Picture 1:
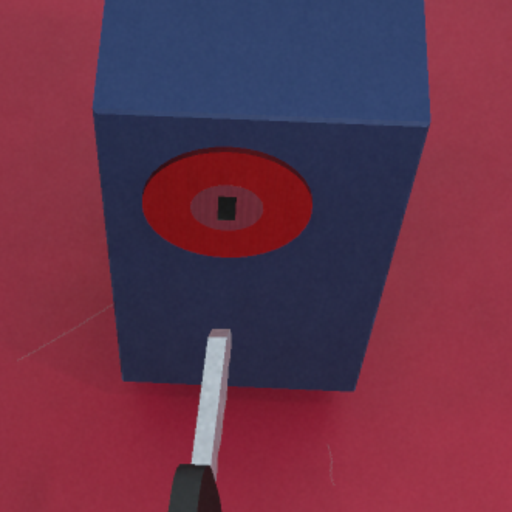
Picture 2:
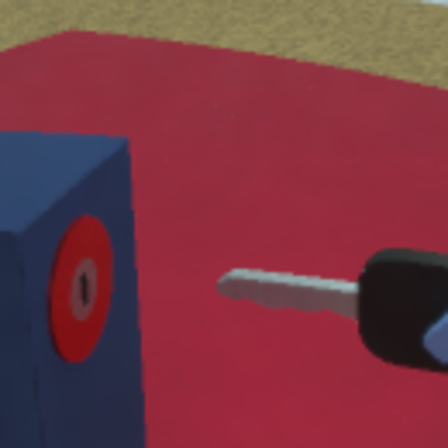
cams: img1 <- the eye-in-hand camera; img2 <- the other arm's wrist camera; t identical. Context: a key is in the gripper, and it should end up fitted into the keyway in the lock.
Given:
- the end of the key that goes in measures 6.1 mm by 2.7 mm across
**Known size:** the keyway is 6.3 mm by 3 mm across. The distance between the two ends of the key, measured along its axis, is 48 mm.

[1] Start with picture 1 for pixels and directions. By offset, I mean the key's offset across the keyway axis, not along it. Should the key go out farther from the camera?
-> Yes

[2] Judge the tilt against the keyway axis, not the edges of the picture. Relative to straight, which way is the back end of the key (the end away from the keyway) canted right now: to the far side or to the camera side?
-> Camera side

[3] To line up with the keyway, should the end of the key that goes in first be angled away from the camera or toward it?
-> toward

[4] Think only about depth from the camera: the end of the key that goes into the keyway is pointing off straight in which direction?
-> Away from the camera

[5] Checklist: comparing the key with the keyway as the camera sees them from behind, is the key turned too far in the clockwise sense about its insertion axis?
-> No

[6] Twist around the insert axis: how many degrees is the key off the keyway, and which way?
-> 9°, counterclockwise

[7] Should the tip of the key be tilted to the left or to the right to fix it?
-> The tip should be tilted to the left.

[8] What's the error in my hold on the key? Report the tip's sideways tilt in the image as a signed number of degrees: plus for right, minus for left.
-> 4°

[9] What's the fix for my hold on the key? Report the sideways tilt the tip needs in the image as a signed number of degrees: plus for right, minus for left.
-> -4°
